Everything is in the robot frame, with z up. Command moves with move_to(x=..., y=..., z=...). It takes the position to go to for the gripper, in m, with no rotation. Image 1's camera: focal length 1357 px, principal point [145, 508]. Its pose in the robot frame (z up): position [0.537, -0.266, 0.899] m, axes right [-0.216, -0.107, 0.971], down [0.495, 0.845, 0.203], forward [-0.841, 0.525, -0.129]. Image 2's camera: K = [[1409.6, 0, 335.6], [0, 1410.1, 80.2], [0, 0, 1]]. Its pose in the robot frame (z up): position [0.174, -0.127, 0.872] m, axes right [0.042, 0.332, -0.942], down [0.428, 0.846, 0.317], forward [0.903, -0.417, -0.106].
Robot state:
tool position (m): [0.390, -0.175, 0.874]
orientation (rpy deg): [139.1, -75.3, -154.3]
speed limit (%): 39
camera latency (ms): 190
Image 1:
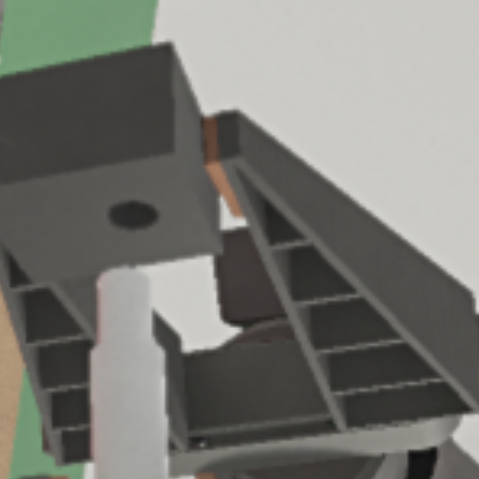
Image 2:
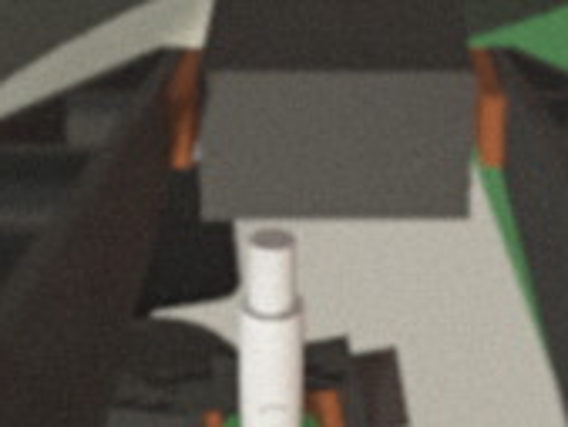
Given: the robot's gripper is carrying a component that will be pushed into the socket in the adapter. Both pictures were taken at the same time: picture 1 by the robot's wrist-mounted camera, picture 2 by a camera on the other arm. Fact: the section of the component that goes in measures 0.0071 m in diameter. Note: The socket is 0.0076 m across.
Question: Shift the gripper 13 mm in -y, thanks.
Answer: move_to(x=0.390, y=-0.188, z=0.874)

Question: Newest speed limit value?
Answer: 39%

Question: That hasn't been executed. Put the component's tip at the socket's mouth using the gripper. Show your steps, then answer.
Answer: Now at [0.390, -0.175, 0.874]
Move by [-0.027, 0.001, -0.005]
x: 0.390 - 0.027 = 0.363
y: -0.175 + 0.001 = -0.174
z: 0.874 - 0.005 = 0.869
So: move_to(x=0.363, y=-0.174, z=0.869)
